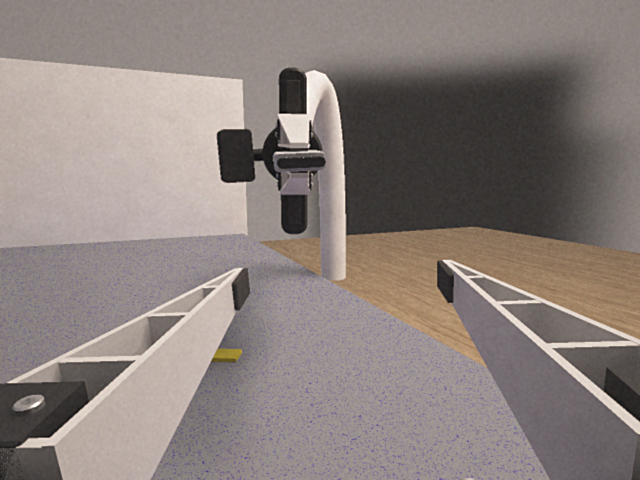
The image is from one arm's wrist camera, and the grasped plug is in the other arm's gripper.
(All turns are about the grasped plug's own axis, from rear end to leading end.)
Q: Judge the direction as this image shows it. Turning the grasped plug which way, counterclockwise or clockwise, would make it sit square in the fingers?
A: Clockwise
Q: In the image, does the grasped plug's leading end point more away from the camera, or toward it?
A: Toward
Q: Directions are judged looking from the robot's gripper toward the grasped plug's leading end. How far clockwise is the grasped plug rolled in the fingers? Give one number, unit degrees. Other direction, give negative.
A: 3
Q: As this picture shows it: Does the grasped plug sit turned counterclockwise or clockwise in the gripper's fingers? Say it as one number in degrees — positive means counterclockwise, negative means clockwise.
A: 3
